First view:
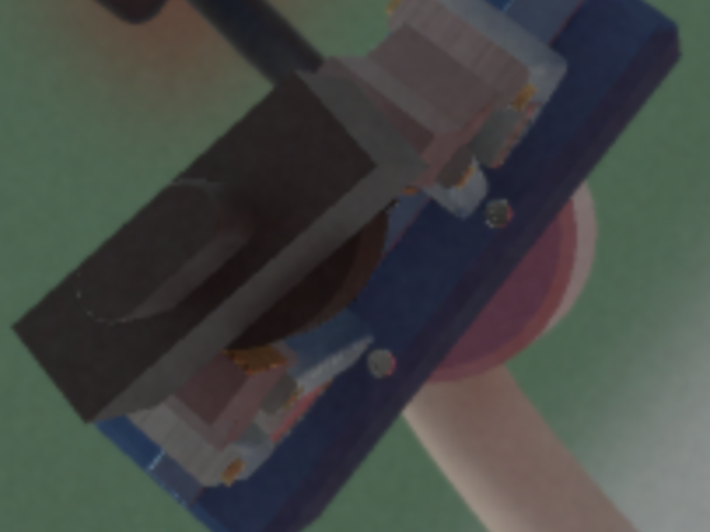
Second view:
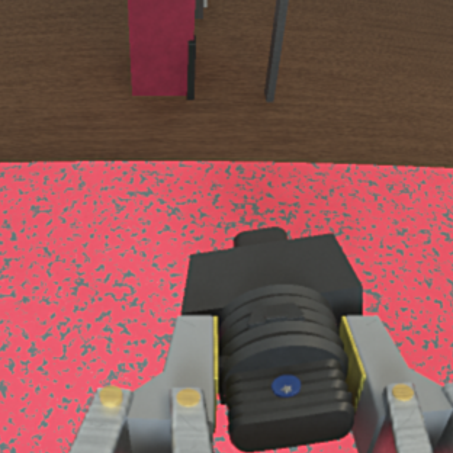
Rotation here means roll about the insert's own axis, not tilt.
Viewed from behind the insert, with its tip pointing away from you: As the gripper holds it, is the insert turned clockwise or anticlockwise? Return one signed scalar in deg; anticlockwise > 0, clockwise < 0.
11

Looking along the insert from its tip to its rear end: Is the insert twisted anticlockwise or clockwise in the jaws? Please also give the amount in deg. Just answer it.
11° clockwise

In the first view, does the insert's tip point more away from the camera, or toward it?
Toward

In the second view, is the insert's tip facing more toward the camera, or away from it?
Away

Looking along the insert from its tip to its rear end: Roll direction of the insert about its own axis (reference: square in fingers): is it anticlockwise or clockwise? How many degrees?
11° clockwise
